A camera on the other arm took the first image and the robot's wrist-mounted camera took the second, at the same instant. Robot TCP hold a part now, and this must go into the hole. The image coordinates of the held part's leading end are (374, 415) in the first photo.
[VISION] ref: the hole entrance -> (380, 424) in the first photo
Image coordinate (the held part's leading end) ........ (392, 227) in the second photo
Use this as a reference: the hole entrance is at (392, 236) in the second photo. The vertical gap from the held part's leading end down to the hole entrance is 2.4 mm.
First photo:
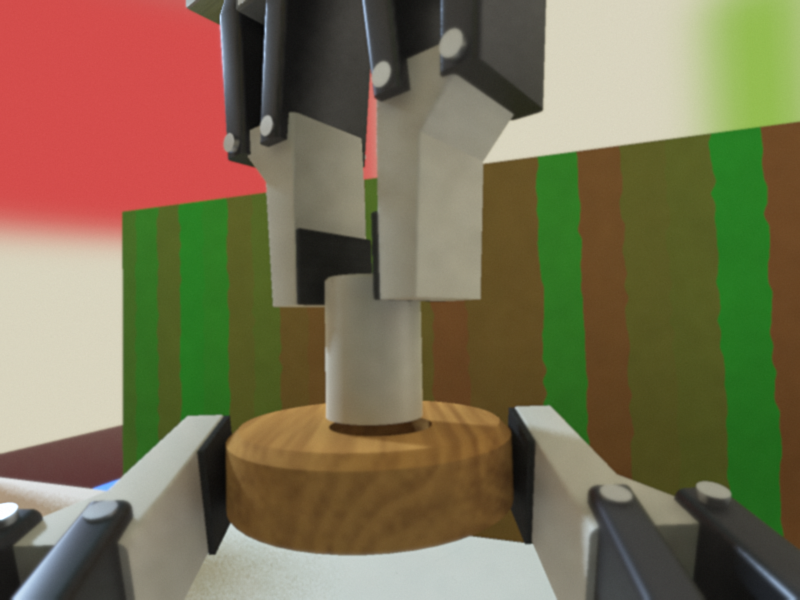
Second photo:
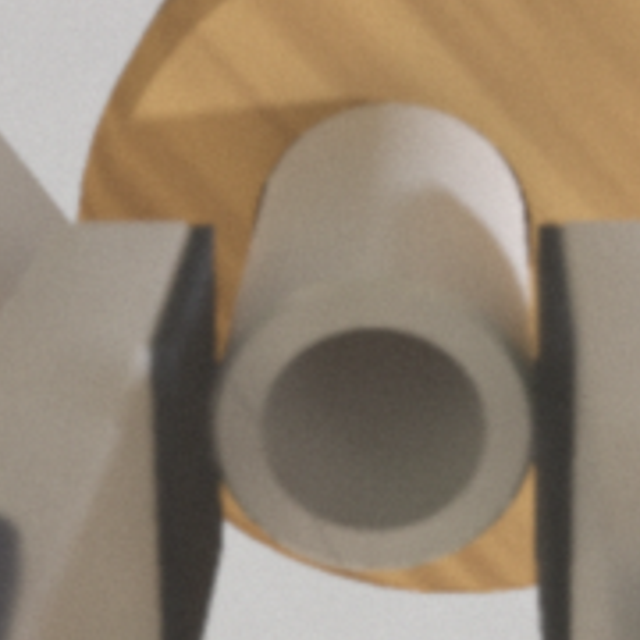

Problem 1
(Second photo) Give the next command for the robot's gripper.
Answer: Move the part 1.9 mm away from the viewer. Then guide it straight in.

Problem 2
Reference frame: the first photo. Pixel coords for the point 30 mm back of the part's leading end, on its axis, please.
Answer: (372, 280)

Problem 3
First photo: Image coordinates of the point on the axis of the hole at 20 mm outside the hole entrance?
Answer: (378, 335)

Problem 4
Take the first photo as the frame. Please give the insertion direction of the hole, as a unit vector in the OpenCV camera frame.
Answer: [0.03, 1.00, -0.04]

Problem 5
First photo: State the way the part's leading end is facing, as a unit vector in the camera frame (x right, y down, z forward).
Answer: [0.02, 1.00, -0.05]

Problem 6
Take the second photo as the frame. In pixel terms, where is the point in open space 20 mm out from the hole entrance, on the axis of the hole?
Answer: (382, 355)

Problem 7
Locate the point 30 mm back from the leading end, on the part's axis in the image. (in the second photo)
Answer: (373, 427)

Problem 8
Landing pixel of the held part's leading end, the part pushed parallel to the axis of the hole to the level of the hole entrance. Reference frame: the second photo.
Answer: (393, 215)

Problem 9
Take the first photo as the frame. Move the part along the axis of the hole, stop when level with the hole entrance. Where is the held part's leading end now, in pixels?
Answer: (374, 426)

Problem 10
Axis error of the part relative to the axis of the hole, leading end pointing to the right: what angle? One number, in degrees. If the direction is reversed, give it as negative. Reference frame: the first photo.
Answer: 0
